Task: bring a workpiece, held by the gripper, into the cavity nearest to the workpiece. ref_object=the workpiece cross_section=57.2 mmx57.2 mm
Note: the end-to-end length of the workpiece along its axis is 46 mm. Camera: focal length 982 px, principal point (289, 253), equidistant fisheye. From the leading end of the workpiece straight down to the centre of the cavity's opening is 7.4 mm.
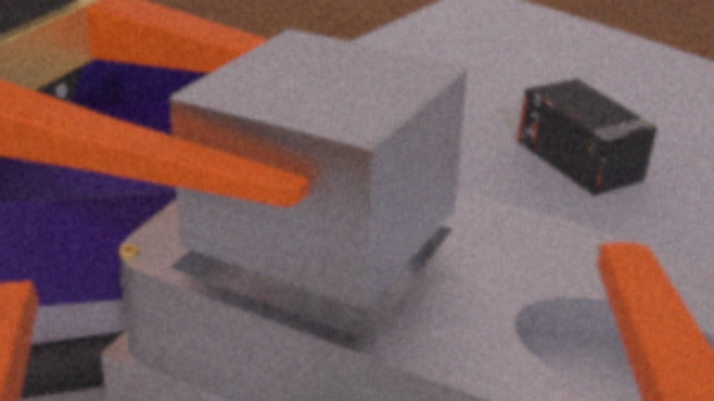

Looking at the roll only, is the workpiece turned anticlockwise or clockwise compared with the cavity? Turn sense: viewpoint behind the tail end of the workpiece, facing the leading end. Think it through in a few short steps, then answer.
Across its leading end, its midline runs from (241, 205) to (410, 257)
Matched to the cavity, that would run from (238, 207) to (412, 255)
So it's rolled about 2° clockwise
Answer: Clockwise
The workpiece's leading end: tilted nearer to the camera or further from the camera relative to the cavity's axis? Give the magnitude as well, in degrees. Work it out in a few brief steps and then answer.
Leading end at (322, 230)
30 mm back along its center line: (323, 134)
If it were straight, that would be at (327, 136)
The difference has a component of 1.2 px further from the camera
At about 1.72 px/mm, that's 1.2 / 1.72 = 0.7 mm
Its tail end leans asin(0.7 / 30) = 1° that way, so its leading end points nearer to the camera
Answer: Nearer, 1°
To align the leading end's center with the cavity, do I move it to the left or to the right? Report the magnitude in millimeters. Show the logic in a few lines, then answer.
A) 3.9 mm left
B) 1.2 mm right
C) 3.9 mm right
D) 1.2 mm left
Leading end at (322, 230), cavity at (316, 247)
Gap along the axis ≈ 7.4 mm
Pushed straight in, it lands at (320, 252)
Its miss has a component of 4.3 px to the right
Scale that way ≈ 3.47 px/mm
Offset = 4.3 / 3.47 = 1.2 mm
Answer: D
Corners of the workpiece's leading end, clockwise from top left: (185, 248), (289, 167), (450, 213), (363, 309)
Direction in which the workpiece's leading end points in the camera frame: [0.01, 0.84, 0.54]
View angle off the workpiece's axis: 58°
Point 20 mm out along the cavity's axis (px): (320, 187)
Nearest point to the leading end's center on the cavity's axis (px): (318, 225)
